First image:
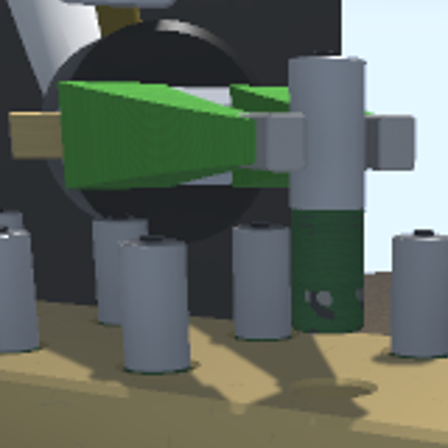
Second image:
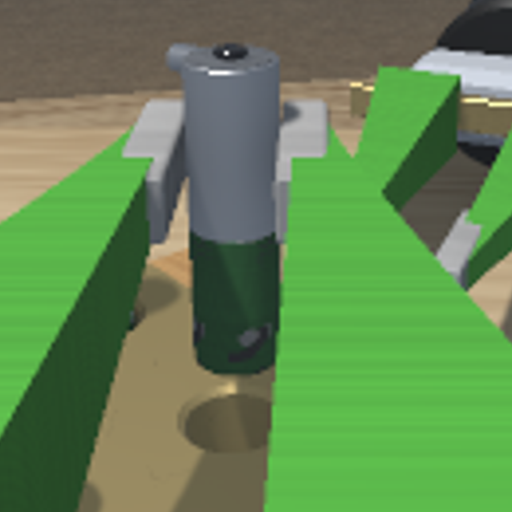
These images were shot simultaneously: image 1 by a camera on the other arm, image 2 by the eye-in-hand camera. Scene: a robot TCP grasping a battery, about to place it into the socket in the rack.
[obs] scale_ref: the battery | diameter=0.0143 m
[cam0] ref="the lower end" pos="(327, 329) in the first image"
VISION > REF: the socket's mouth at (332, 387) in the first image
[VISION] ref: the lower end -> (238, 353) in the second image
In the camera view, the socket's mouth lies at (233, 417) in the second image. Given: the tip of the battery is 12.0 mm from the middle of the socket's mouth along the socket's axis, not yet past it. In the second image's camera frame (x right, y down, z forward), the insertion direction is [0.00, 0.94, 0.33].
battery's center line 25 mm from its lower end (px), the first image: (327, 199)
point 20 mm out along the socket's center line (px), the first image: (332, 288)
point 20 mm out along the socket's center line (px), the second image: (230, 310)
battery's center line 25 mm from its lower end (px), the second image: (234, 212)
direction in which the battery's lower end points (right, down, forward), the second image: [0.00, 0.94, 0.33]
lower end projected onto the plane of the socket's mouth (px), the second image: (240, 416)
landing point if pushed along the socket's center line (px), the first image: (327, 388)
